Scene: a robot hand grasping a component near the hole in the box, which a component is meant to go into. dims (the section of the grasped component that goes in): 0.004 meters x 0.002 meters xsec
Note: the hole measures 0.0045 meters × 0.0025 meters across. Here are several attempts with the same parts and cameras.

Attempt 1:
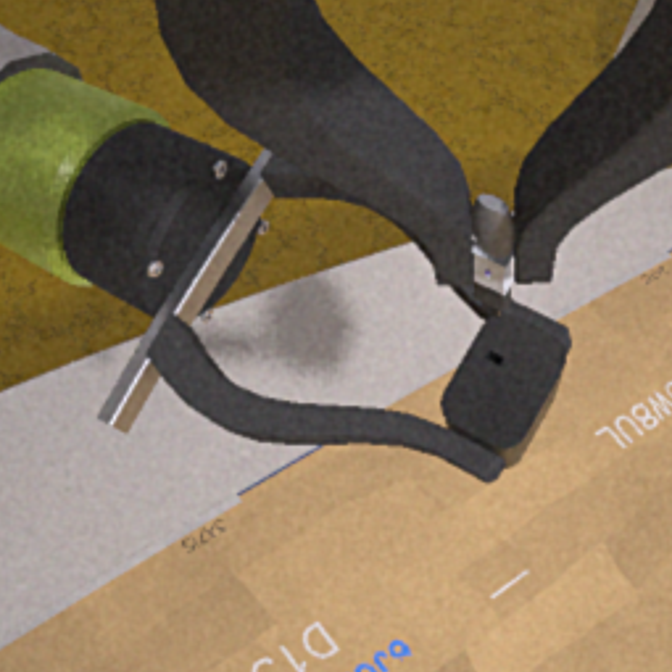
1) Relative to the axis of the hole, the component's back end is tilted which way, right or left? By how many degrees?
0 degrees
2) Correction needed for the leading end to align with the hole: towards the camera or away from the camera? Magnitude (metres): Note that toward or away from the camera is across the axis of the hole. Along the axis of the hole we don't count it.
0.0036 m towards
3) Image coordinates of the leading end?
(492, 312)

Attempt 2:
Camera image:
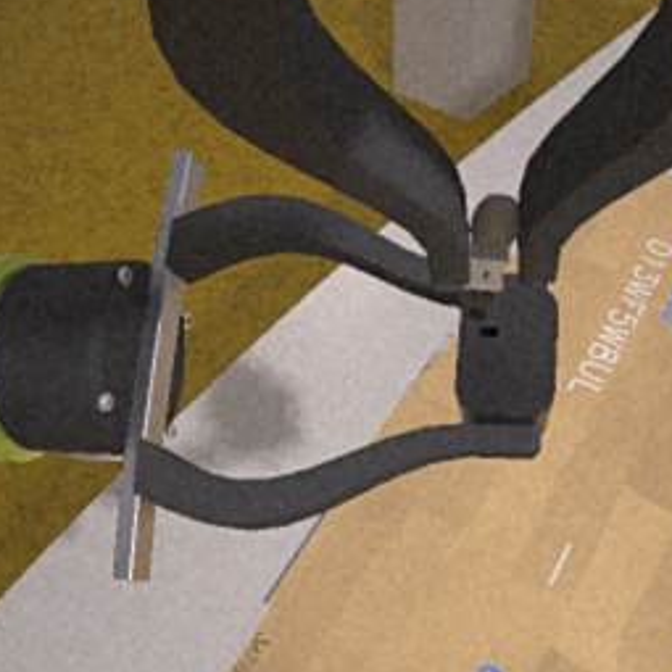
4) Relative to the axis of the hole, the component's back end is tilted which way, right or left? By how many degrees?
5 degrees right
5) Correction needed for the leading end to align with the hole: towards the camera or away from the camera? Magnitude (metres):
0.0003 m towards
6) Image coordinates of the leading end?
(475, 316)

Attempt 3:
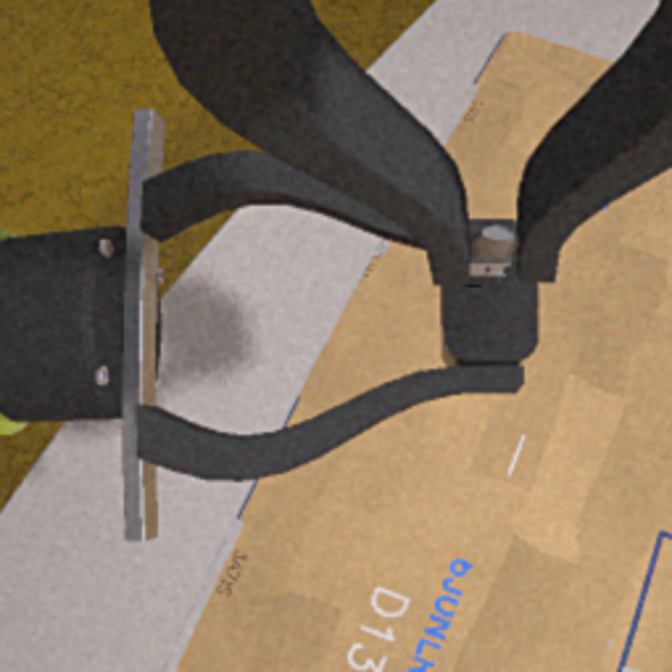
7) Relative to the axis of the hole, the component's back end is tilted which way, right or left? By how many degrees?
1 degree left
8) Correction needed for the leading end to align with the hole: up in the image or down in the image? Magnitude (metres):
0.0036 m up
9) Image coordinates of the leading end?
(479, 280)

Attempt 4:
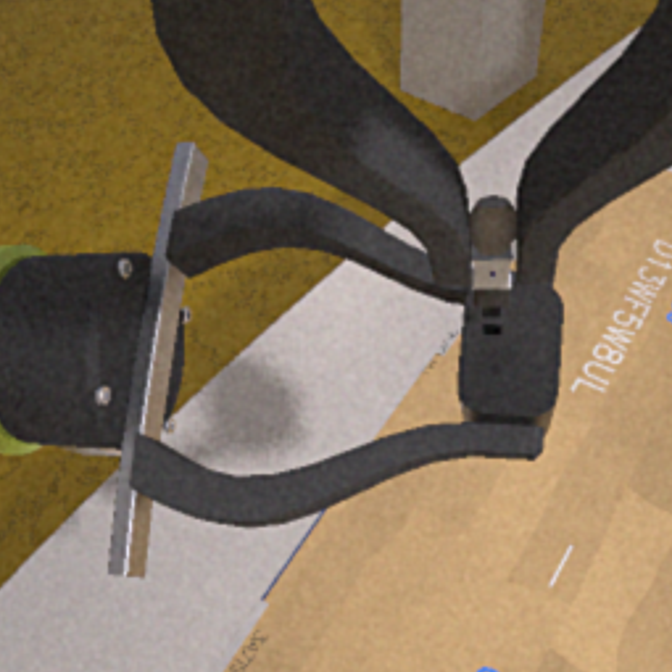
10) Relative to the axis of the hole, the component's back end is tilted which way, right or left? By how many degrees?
1 degree right
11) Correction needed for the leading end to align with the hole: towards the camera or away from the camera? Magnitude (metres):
0.0011 m towards
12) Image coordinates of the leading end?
(491, 313)

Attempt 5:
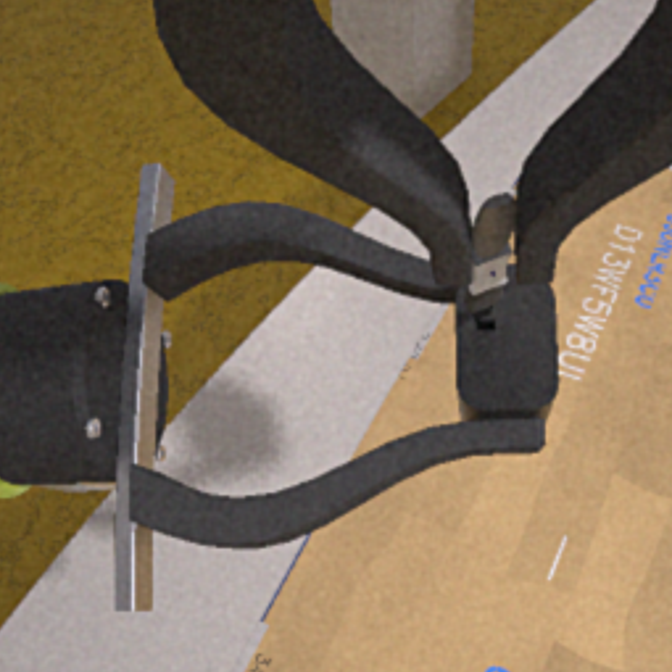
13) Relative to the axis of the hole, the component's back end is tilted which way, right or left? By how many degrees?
3 degrees right
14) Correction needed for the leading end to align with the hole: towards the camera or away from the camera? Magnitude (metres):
0.0005 m towards
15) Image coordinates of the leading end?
(481, 314)

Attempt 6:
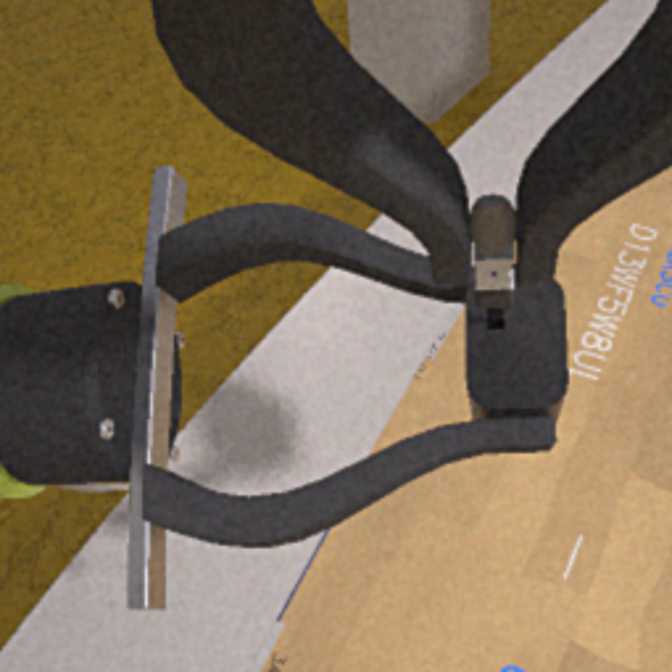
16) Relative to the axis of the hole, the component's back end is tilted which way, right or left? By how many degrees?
0 degrees
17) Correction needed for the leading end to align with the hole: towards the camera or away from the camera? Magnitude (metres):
0.0000 m
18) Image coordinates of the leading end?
(495, 315)

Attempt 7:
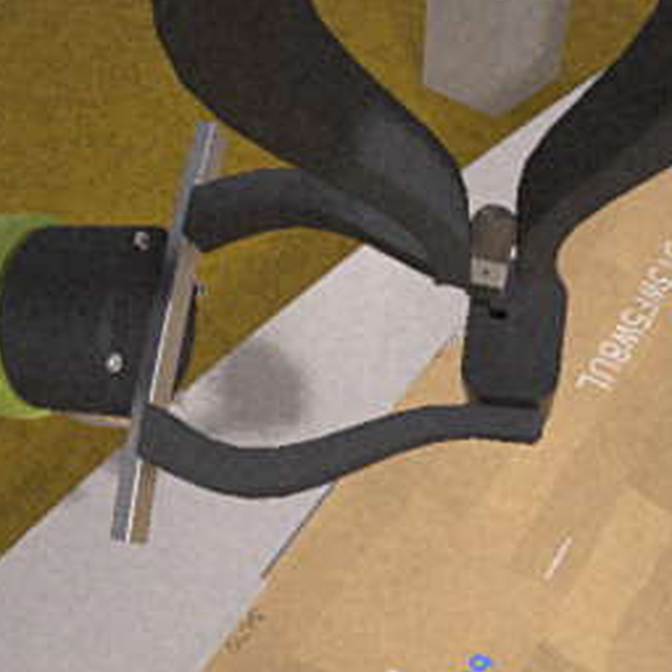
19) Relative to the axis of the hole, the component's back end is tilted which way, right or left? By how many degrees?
3 degrees right
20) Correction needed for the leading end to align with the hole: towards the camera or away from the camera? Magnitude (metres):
0.0013 m away
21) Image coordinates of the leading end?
(481, 303)

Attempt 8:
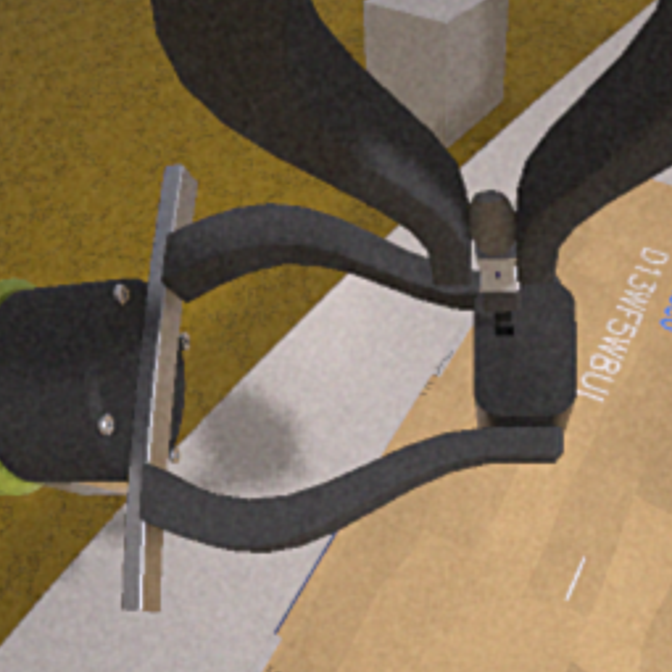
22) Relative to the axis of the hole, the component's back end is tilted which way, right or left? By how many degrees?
2 degrees left
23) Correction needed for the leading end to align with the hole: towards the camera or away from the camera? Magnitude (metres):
0.0010 m towards
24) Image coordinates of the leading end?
(503, 319)
